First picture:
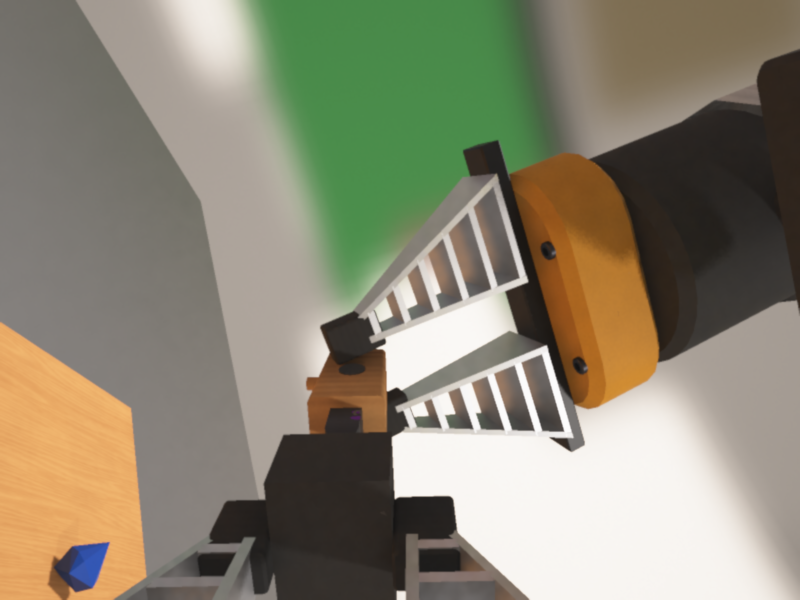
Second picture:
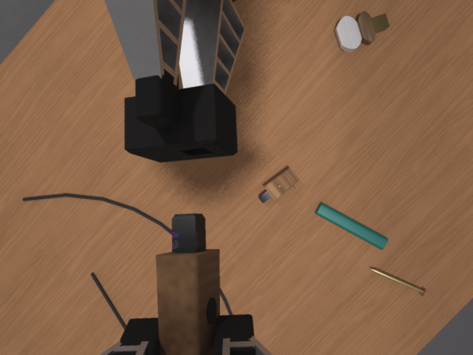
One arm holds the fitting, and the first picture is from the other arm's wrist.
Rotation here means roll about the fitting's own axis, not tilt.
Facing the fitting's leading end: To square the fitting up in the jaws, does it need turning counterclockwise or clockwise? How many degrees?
Counterclockwise, 17 deg
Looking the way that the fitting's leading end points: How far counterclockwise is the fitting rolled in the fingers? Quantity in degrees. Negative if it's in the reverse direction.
17
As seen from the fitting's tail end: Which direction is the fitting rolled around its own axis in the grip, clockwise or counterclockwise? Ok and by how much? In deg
Counterclockwise, 17 deg
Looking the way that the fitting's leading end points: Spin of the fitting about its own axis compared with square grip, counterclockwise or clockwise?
Counterclockwise
